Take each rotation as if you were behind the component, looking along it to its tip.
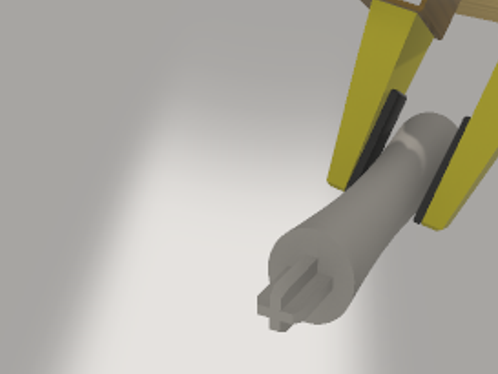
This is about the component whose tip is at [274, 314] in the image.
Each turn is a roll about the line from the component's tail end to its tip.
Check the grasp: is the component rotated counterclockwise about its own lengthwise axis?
No
